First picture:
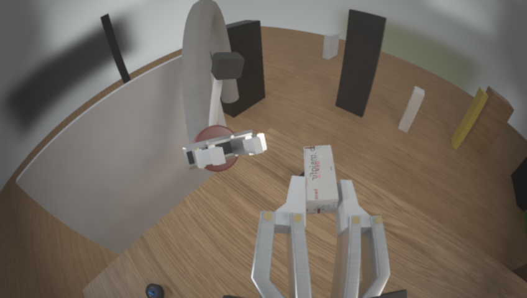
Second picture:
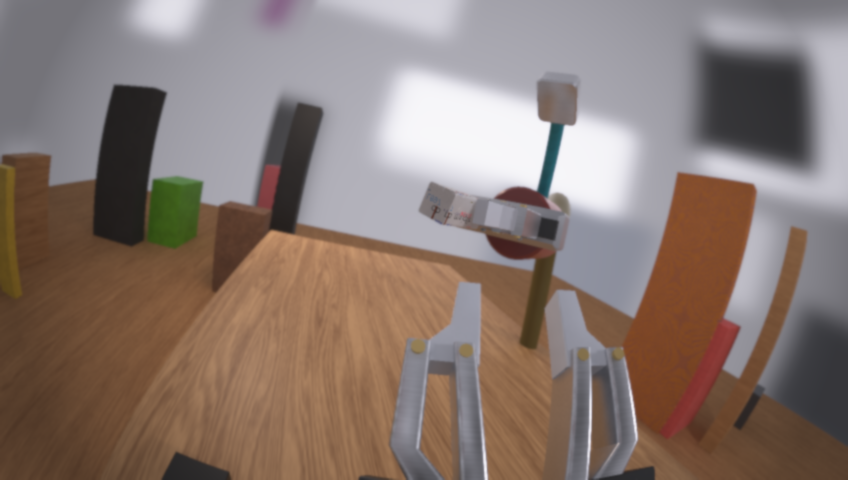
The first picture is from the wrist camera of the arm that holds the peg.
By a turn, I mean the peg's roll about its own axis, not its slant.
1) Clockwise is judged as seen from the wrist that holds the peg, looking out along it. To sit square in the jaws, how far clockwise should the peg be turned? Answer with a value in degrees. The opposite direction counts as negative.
14
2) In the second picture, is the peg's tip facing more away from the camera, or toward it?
toward
